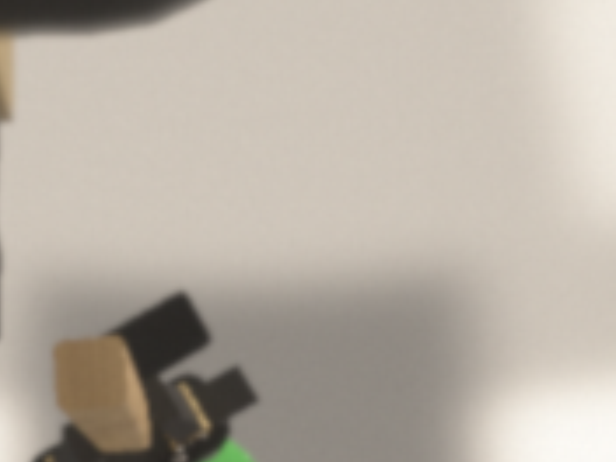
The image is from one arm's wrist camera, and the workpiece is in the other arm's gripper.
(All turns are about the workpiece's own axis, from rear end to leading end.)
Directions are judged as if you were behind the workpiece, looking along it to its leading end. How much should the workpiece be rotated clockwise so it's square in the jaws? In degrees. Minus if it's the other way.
24.7

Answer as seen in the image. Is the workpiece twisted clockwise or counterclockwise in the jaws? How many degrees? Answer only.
Clockwise, 24.7°

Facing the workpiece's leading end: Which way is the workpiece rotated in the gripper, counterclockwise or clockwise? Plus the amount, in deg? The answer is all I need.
Clockwise, 24.7°

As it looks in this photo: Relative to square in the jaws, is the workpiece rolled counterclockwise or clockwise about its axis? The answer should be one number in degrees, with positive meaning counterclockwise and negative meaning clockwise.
-24.7
